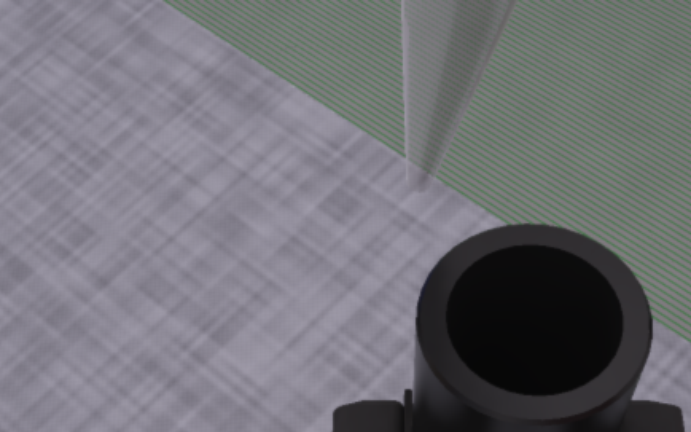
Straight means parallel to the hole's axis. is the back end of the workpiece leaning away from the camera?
no
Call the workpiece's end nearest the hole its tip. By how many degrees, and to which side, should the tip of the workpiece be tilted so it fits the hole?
6.0° to the right
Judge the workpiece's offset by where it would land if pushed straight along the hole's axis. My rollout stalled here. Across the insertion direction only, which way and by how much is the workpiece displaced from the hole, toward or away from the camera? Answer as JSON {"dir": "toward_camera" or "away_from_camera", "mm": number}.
{"dir": "away_from_camera", "mm": 13.0}
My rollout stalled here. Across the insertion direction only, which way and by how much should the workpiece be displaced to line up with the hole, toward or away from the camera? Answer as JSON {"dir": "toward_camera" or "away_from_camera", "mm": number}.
{"dir": "toward_camera", "mm": 13.0}
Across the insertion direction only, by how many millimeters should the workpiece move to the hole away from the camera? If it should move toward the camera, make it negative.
-13.0 mm
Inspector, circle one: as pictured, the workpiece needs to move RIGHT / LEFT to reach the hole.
Right
